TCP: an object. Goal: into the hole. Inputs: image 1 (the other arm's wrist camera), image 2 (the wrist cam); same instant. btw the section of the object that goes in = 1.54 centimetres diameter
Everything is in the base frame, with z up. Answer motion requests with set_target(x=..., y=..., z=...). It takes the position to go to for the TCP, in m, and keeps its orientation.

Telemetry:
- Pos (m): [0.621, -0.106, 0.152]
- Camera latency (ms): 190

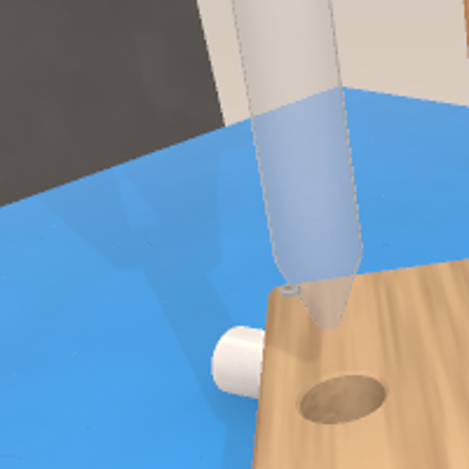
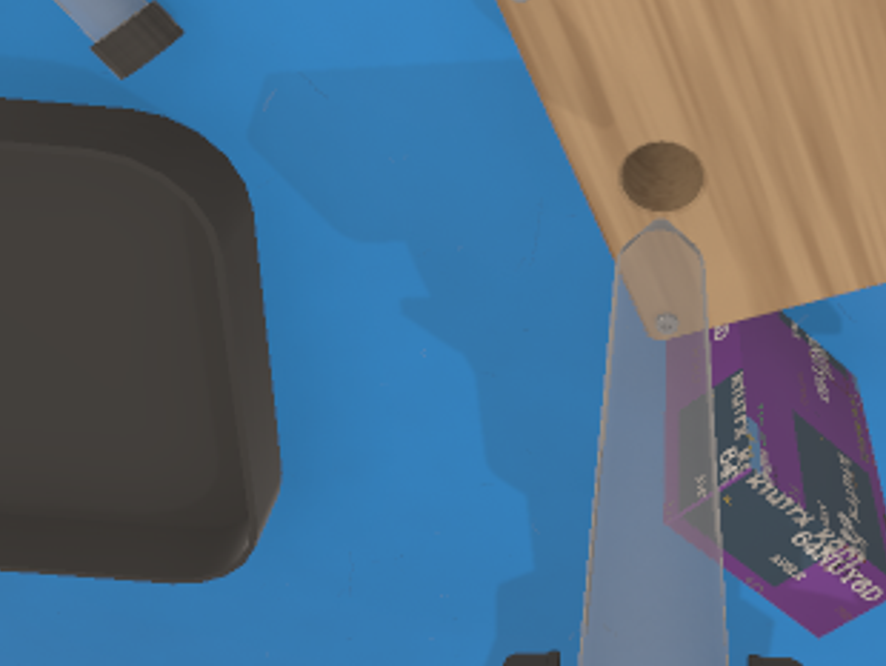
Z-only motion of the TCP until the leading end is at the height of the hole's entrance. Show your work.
Now at [0.621, -0.106, 0.152]
Move by [0.000, 0.000, -0.016]
x: 0.621 + 0.000 = 0.621
y: -0.106 + 0.000 = -0.106
z: 0.152 - 0.016 = 0.136
Answer: set_target(x=0.621, y=-0.106, z=0.136)
